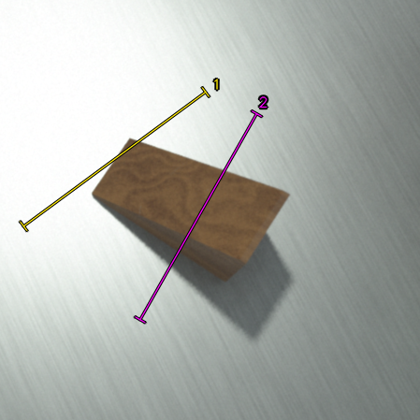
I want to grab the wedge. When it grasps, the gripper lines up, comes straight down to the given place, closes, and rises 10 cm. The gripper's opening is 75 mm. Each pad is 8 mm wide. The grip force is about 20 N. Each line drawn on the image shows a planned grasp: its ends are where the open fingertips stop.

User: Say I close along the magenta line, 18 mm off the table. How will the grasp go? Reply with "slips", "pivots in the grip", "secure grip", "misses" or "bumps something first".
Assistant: secure grip
